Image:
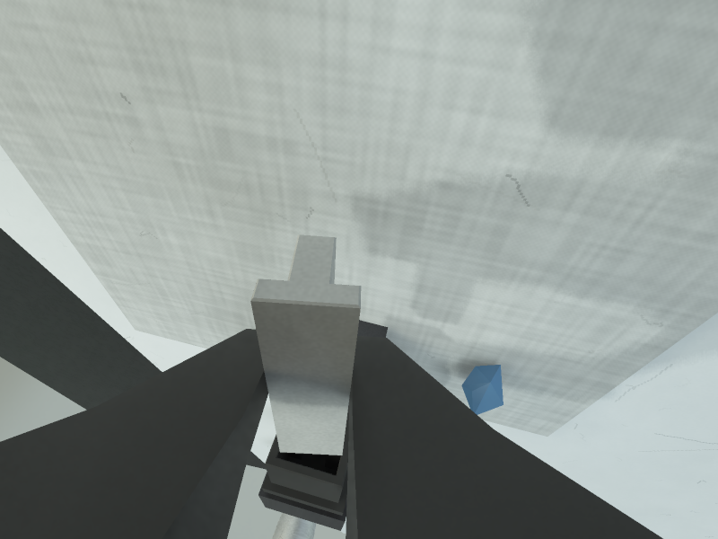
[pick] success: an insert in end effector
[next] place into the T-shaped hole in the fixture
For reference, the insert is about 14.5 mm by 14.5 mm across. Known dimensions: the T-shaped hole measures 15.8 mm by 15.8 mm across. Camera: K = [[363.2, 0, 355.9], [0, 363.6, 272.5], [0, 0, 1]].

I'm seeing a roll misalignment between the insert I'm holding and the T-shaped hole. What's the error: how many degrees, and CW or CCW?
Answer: 12° CCW
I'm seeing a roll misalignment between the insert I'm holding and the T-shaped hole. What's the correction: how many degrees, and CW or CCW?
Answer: 12° CW
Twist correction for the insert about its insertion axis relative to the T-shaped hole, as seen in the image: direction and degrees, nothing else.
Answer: clockwise 12°
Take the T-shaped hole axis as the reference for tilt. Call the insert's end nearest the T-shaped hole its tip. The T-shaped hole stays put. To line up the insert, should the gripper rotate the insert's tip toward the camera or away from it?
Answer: Rotate the tip 5° away from the camera.
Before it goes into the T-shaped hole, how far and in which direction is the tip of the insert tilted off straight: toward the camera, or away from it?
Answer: 5° toward the camera
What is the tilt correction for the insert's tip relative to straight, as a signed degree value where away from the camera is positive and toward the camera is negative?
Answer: +5°
